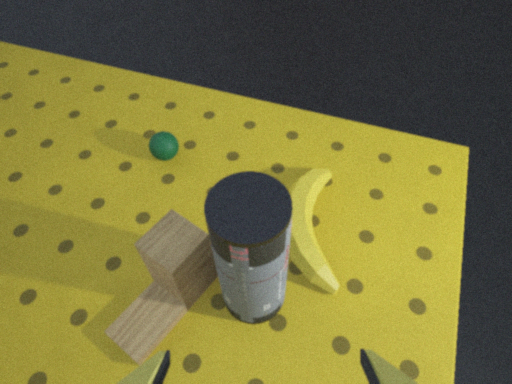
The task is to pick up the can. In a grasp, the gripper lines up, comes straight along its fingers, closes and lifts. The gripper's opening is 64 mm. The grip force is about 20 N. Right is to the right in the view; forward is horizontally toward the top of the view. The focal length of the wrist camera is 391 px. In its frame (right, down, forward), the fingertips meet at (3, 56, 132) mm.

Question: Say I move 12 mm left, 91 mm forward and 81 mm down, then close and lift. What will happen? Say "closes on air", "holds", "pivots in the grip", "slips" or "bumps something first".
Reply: holds

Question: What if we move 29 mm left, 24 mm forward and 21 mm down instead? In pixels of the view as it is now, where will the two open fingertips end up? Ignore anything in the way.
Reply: (118, 309) and (271, 308)

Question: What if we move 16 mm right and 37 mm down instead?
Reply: (227, 380) and (382, 379)

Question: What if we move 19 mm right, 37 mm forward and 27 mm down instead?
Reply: (234, 285) and (377, 284)
